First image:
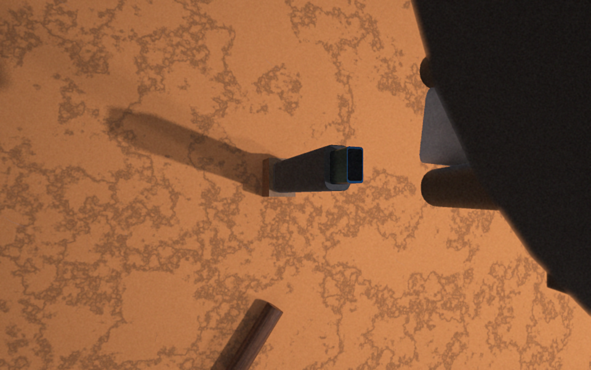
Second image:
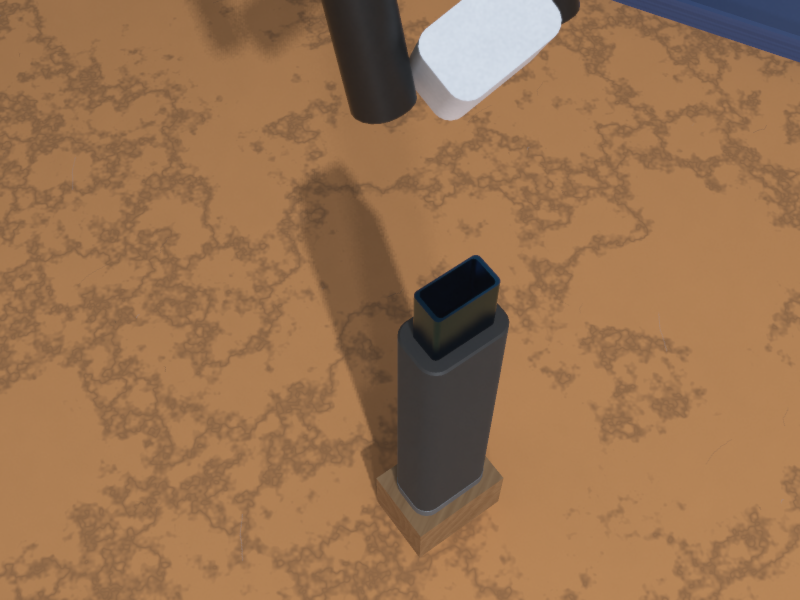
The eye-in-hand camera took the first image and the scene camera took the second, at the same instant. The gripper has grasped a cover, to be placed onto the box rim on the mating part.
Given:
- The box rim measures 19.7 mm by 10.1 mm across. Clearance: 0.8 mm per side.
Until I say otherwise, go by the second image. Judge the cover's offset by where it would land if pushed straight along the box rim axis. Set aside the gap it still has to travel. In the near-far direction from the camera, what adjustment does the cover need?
Move it nearer the camera.
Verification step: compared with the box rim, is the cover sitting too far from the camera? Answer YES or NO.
YES
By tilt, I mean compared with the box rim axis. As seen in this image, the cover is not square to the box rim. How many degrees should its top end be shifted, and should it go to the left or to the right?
9 degrees, to the left
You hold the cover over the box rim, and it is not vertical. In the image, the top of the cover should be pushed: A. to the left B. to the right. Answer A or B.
A
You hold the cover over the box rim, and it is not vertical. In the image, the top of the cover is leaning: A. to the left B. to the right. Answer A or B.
B
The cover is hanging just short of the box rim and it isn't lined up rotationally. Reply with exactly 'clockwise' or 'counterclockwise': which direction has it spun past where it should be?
counterclockwise
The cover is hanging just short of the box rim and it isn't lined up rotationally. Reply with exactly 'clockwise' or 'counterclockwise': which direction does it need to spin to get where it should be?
clockwise
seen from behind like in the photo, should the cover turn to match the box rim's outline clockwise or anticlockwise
clockwise
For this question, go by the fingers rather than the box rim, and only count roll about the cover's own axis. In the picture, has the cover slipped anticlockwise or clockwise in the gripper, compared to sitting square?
anticlockwise
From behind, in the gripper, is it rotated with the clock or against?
against
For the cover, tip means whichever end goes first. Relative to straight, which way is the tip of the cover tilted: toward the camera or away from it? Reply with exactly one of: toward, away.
away
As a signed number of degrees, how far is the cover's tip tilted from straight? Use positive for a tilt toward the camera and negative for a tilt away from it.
-27°
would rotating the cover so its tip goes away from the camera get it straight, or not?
no
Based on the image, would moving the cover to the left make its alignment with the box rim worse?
Yes
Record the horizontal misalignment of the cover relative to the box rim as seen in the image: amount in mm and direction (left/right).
1 mm left
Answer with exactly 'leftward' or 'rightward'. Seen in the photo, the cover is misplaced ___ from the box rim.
leftward
